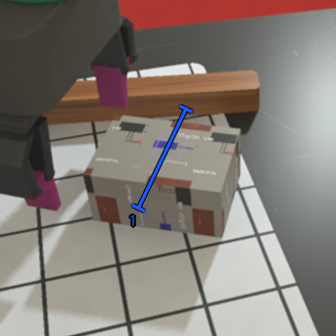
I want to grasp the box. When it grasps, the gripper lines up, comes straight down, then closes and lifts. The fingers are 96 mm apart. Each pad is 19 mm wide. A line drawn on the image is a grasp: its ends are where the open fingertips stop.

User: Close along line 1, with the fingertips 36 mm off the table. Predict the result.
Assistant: It's held firmly, and lifts cleanly.
